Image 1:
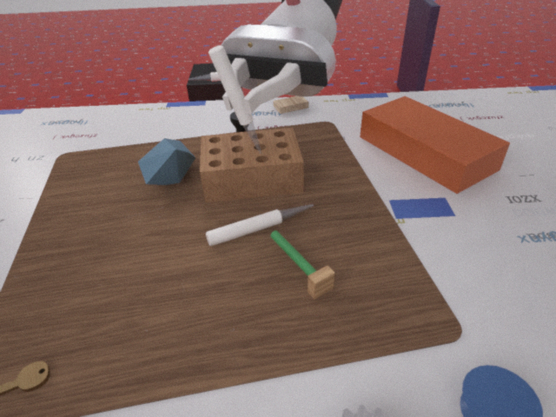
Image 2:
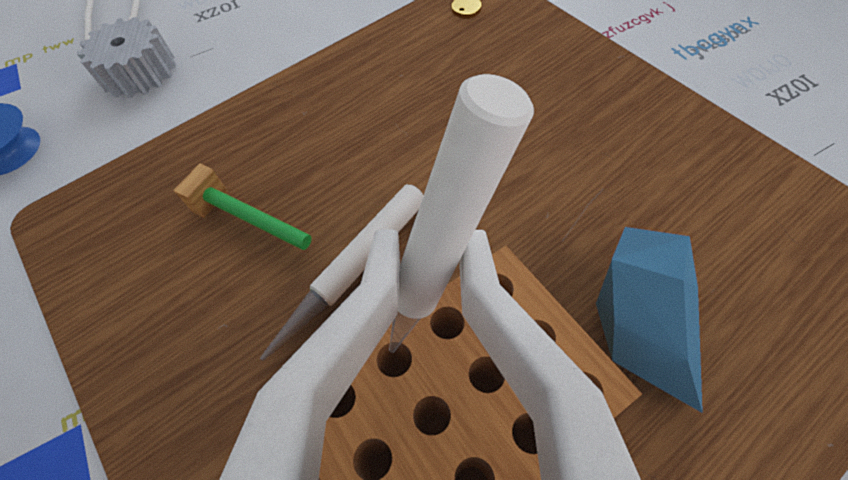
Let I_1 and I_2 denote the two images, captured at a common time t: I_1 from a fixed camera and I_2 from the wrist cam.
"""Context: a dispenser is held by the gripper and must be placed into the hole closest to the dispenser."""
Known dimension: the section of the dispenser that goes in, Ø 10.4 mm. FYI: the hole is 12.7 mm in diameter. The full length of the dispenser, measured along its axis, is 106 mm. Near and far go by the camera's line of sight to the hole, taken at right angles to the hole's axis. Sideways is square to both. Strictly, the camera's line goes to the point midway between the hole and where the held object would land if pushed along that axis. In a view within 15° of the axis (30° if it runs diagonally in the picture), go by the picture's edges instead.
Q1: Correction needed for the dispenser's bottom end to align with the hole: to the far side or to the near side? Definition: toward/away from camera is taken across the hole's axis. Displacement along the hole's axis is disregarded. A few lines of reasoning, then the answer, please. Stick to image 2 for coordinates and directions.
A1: Image 2: tip at [391, 349], hole at [394, 359]
Image 1: tip at [260, 153], hole at [261, 159]
Let g be the gap along the axis, d the offset away from image 2's camera, and s the offset to the right in image 2
s ≈ 0.4 mm
In image 2 it looks 3.2 mm out along the axis: 0.3 g + 0.95 d = 3.2
In image 1 it looks 5.5 mm out along the axis: 0.84 g - 0.53 d + 0.08 s = 5.5
Solving: g = 7.2 mm, d = 1.1 mm
=> near side
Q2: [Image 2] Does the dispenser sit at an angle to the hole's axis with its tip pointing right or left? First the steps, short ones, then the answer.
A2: Tip at [391, 349]
50 mm back along its center line: [424, 272]
If it were straight, that would be at [368, 290]
The difference has a component of 59.0 px right
At about 3.89 px/mm, that's 59.0 / 3.89 = 15.2 mm
Its tail end leans asin(15.2 / 50) = 18° that way, so its tip points left
=> left
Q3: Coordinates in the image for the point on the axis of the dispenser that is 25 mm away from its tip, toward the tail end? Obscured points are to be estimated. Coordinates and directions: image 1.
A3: [251, 131]
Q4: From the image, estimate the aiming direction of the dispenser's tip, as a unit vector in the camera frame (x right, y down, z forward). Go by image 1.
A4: [0.33, 0.75, 0.58]
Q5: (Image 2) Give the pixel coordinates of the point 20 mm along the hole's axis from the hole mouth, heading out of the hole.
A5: [387, 341]
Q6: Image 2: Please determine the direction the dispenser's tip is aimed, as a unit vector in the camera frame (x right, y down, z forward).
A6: [-0.23, 0.59, 0.77]
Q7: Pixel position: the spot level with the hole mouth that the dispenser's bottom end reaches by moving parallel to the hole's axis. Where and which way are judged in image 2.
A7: [394, 356]
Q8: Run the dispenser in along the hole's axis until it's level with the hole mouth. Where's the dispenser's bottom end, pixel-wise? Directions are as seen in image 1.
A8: [261, 159]
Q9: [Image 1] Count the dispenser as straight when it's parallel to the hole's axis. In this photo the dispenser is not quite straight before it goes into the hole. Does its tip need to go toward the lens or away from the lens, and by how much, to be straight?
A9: Away from the lens, 3°
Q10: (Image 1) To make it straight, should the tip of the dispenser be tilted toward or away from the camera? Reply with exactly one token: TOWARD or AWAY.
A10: AWAY
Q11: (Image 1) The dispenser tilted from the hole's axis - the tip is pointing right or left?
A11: right
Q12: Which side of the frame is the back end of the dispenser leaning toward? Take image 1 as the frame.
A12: Left
